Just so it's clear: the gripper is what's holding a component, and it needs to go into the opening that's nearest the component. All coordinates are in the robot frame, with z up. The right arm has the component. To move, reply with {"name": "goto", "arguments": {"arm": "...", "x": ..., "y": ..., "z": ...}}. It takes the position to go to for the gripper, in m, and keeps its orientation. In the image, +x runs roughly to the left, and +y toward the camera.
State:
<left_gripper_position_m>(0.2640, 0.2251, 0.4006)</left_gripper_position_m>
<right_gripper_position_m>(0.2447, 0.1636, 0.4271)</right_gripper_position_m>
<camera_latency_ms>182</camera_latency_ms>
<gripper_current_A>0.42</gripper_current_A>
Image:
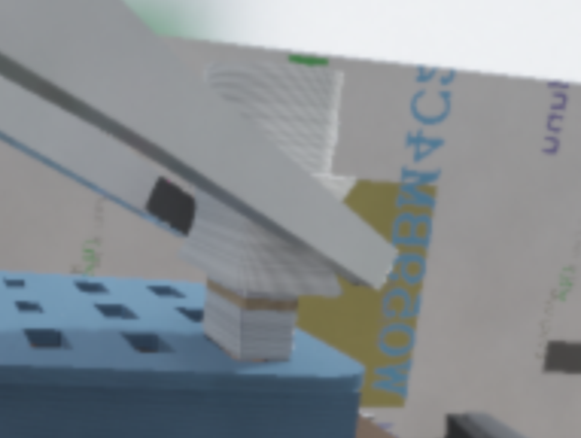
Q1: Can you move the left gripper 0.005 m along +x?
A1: {"name": "goto", "arguments": {"arm": "left", "x": 0.2690, "y": 0.2251, "z": 0.4006}}
